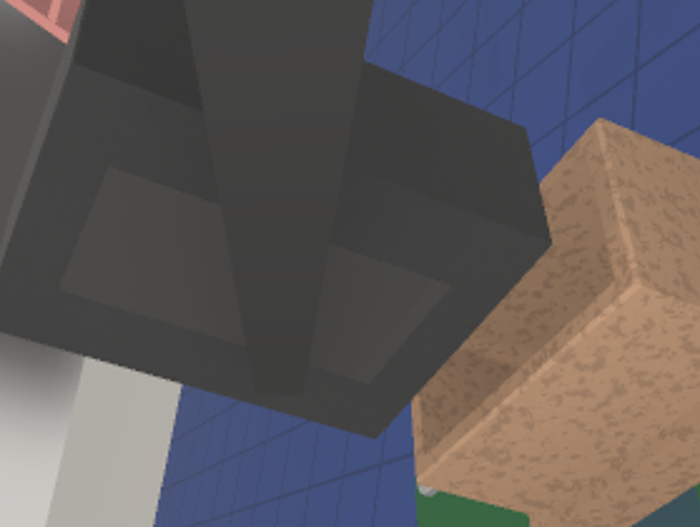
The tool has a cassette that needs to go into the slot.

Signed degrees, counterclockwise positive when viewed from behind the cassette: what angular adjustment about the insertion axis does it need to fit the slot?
-3

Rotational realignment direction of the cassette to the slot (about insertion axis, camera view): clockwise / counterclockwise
clockwise

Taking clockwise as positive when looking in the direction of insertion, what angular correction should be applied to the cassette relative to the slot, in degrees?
3°

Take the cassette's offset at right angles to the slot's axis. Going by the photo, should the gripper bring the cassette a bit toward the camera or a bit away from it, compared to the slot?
A bit away from the camera, 2.0 mm.

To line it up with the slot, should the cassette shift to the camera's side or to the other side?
the other side
